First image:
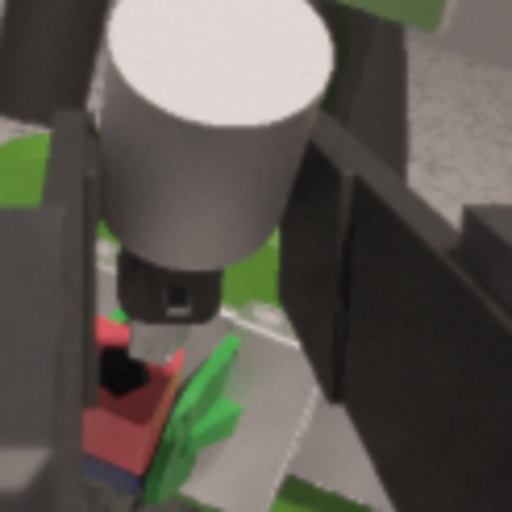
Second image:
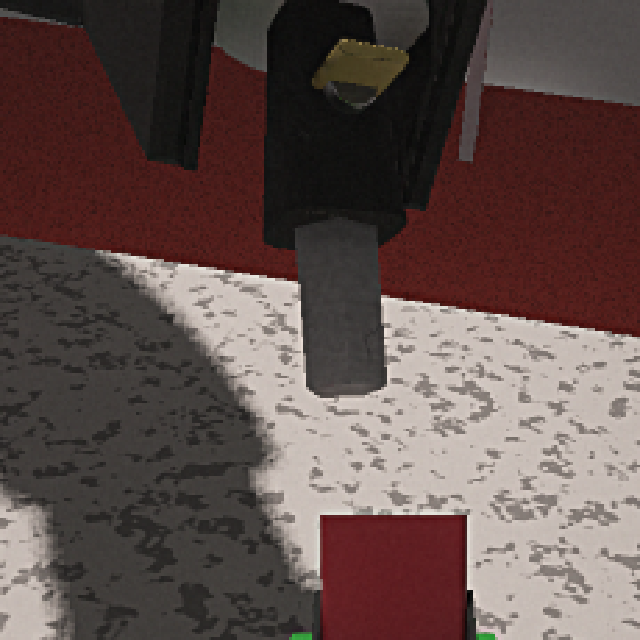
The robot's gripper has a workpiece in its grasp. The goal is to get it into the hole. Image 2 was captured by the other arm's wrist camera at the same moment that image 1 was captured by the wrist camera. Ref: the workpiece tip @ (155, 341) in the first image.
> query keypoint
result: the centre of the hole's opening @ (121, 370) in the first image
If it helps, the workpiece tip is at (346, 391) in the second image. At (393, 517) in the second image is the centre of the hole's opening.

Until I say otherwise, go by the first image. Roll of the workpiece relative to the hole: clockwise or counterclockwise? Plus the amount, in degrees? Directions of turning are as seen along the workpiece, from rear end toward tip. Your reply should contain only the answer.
counterclockwise, 26°
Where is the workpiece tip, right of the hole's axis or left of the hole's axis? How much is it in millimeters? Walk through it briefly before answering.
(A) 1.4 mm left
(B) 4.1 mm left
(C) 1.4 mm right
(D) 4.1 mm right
Tip at (155, 341), hole at (121, 370)
Gap along the axis ≈ 12.0 mm
Pushed straight in, it lands at (150, 385)
Its miss has a component of 30.6 px right
Scale that way ≈ 7.41 px/mm
Offset = 30.6 / 7.41 = 4.1 mm
Answer: D
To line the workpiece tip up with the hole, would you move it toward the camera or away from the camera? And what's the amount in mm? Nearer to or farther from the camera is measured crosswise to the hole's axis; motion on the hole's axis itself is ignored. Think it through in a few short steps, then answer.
The first image: tip at (155, 341), hole at (121, 370)
The second image: tip at (346, 391), hole at (393, 517)
Let g be the gap along the axis, d the offset away from the first image's camera, and s the offset to the right in the first image
s ≈ 4.1 mm
In the first image it looks 3.9 mm out along the axis: 0.48 g + 0.88 d - 0.02 s = 3.9
In the second image it looks 12.0 mm out along the axis: 1.0 g + 0.04 d + 0.02 s = 12.0
Solving: g = 12.0 mm, d = -2.0 mm
Answer: away, 2.0 mm
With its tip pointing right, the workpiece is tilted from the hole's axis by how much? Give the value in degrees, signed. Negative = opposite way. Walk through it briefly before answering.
Tip at (155, 341)
50 mm back along its center line: (212, 82)
If it were straight, that would be at (179, 70)
The difference has a component of 33.8 px right
At about 10.69 px/mm, that's 33.8 / 10.69 = 3.2 mm
Its rear end leans asin(3.2 / 50) = 4° that way, so its tip points left
Answer: -4
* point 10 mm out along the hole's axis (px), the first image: (123, 332)
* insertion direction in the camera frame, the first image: [0.00, 0.63, 0.77]
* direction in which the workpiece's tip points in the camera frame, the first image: [-0.06, 0.61, 0.79]
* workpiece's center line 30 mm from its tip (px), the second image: (321, 54)
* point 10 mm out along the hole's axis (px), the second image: (393, 412)
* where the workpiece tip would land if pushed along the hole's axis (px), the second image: (346, 518)
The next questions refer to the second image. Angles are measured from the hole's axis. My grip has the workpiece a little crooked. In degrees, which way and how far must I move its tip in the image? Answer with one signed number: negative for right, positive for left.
4°
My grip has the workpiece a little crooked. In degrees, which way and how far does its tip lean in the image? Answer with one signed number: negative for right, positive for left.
-4°
